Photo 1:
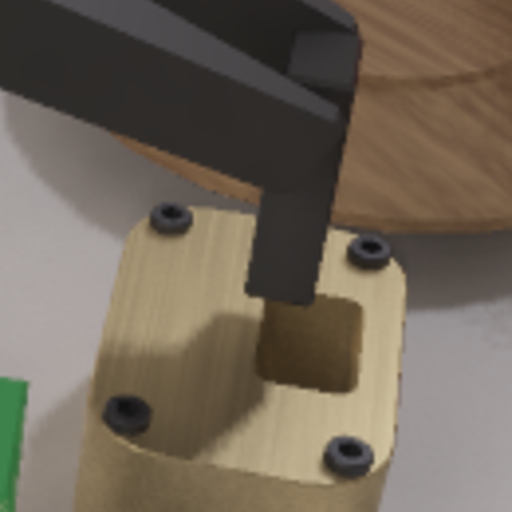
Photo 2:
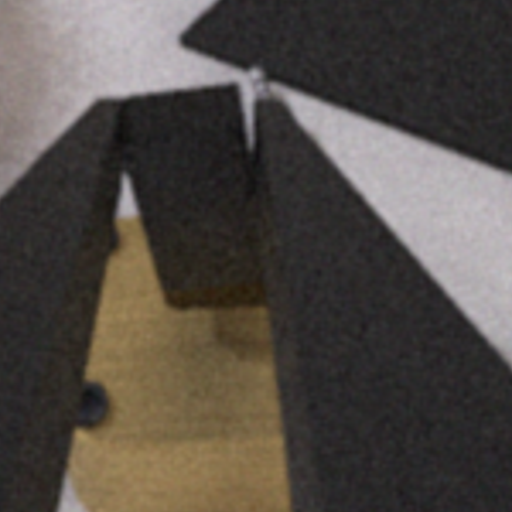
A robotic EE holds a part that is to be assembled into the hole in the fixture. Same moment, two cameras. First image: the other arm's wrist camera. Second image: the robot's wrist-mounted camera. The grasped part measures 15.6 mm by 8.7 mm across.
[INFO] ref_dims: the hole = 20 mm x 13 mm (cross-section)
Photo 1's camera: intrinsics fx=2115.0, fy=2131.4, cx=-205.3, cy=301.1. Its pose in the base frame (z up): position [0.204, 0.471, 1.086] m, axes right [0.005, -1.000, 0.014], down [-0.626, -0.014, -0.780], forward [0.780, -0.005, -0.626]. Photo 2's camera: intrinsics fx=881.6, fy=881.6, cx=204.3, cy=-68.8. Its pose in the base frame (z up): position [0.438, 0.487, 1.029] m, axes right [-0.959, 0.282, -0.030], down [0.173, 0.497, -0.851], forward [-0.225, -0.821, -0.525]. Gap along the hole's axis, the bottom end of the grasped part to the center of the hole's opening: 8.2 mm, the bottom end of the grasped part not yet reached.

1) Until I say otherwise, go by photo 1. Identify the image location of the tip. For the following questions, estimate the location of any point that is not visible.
(282, 274)

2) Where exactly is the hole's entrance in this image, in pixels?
(310, 339)

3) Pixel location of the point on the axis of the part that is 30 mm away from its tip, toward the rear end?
(323, 57)

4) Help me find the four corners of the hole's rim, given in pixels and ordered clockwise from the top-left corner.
(266, 284), (366, 301), (356, 398), (251, 379)

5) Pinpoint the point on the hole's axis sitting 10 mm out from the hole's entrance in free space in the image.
(323, 277)

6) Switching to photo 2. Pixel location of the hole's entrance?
(227, 270)

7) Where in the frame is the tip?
(215, 263)

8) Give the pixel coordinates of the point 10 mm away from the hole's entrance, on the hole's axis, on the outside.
(226, 226)

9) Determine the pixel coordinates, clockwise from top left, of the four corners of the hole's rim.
(162, 238), (287, 233), (296, 305), (161, 310)

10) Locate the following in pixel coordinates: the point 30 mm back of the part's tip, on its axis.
(179, 111)

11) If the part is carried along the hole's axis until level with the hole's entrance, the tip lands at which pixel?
(216, 299)

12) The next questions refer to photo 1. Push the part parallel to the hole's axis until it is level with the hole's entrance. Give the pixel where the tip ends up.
(272, 324)

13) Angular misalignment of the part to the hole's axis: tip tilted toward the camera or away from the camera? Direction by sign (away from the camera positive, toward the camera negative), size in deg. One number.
-7

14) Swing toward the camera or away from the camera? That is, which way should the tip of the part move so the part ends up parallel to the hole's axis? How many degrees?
away, 7°

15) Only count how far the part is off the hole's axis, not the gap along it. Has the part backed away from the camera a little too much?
Yes

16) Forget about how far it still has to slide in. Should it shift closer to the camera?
Yes

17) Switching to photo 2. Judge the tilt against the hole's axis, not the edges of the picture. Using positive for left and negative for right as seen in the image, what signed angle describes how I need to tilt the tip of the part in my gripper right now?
7°

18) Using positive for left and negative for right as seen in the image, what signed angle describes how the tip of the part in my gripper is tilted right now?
-7°
